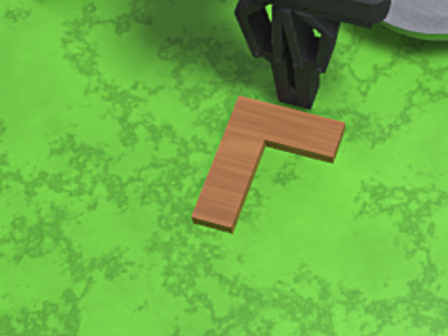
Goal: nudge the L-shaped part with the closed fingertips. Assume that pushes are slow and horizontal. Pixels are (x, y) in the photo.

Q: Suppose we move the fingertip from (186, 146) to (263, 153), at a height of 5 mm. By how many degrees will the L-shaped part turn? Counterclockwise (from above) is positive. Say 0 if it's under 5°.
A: 0
